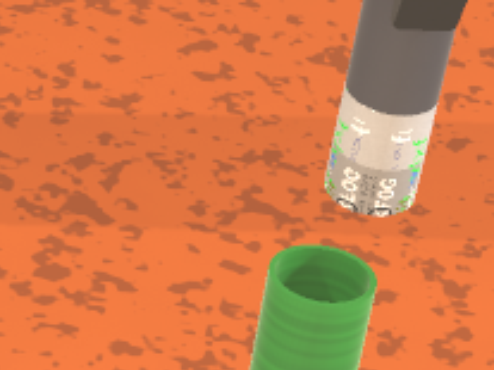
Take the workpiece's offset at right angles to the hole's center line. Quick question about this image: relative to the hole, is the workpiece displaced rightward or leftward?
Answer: It's displaced rightward.

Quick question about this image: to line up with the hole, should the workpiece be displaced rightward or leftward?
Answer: It should be displaced leftward.

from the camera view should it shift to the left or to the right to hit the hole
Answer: to the left

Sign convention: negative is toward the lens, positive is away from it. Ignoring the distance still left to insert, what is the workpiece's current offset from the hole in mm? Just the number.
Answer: 1.8

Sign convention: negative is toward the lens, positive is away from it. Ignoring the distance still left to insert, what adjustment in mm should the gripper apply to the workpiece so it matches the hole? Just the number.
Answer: -1.8
